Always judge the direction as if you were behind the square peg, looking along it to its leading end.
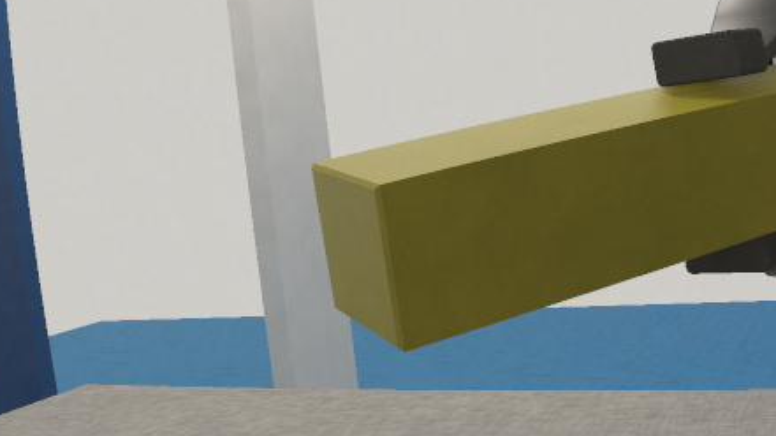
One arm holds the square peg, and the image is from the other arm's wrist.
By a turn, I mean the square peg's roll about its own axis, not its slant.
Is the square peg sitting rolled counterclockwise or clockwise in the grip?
counterclockwise
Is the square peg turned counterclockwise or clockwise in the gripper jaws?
counterclockwise
